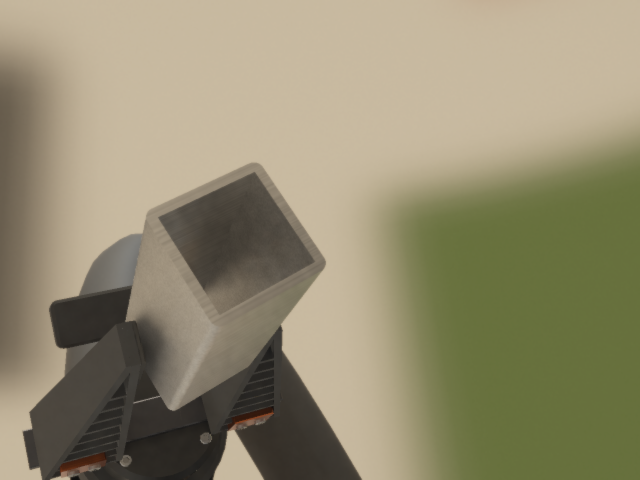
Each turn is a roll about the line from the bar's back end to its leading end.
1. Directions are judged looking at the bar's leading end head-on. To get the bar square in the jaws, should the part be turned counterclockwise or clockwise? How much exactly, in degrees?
17 degrees clockwise
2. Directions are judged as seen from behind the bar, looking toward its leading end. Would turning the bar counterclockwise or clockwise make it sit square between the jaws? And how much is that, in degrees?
17 degrees counterclockwise
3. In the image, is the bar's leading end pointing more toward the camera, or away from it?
toward
